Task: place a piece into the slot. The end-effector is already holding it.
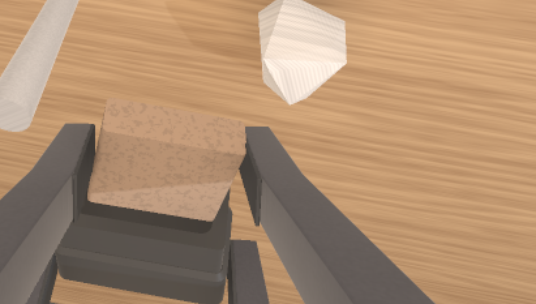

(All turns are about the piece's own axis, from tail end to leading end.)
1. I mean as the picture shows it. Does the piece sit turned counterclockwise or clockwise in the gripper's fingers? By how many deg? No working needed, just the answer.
2° clockwise
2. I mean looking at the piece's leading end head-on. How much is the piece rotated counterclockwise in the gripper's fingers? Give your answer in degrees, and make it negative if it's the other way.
2
